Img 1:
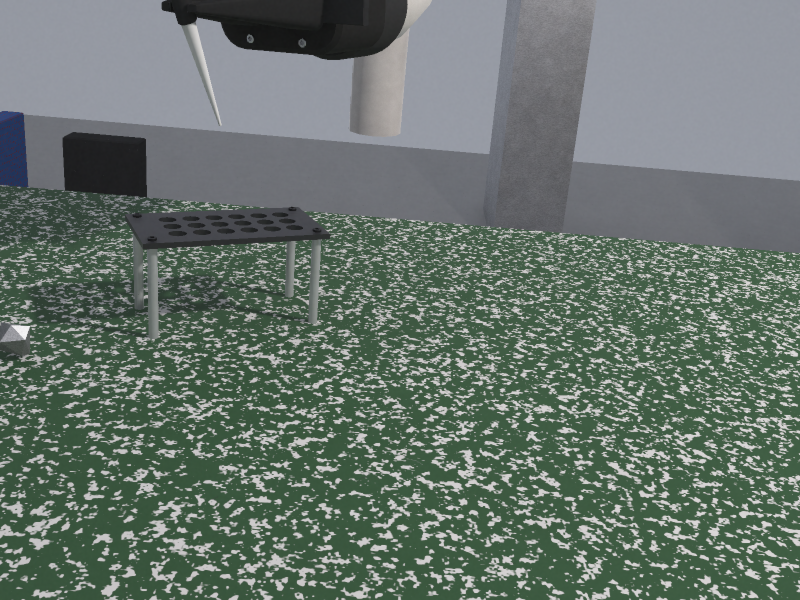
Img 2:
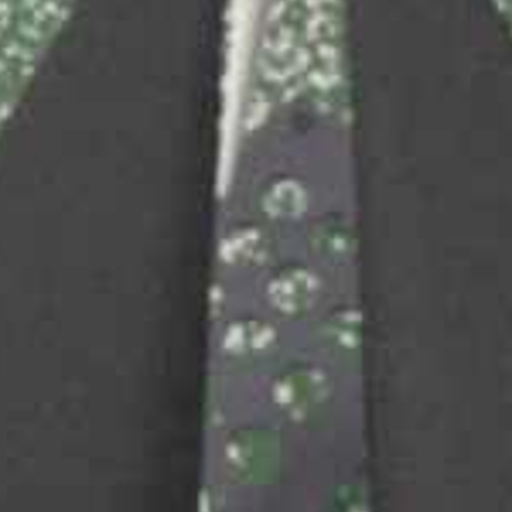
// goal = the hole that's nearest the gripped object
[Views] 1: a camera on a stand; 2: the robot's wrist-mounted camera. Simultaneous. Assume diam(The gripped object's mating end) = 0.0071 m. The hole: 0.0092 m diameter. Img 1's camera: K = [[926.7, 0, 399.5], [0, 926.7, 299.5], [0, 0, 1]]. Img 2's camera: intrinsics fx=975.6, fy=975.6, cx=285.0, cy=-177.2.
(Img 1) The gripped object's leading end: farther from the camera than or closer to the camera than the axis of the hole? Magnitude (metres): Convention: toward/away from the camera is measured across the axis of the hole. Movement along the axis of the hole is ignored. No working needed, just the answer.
0.001 m closer
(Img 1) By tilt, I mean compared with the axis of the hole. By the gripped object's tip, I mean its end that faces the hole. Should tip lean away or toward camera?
toward
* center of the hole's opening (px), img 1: [219, 224]
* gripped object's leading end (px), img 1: [220, 125]
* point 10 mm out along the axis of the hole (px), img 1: [220, 205]
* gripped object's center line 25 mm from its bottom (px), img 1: [205, 77]
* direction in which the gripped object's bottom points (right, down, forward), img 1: [0.20, 0.85, 0.49]
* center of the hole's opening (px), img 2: [248, 340]
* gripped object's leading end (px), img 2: [223, 193]
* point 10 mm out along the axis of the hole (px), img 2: [244, 318]
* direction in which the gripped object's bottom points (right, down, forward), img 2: [-0.15, 0.88, 0.45]
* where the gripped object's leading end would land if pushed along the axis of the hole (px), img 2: [248, 336]
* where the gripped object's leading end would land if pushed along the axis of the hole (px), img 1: [219, 224]
